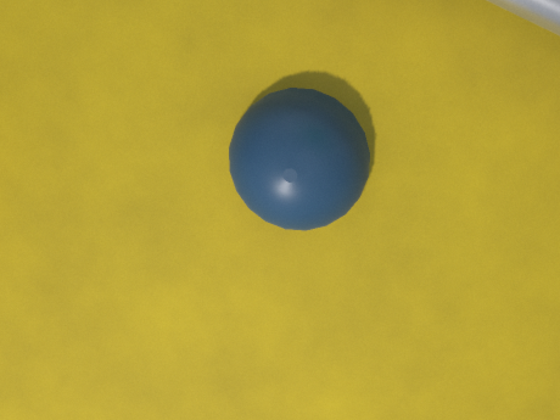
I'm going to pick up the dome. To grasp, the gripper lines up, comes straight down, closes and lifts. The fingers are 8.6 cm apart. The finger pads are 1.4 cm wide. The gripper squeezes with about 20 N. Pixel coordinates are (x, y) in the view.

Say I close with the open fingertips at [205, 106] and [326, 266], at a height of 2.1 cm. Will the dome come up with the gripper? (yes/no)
no
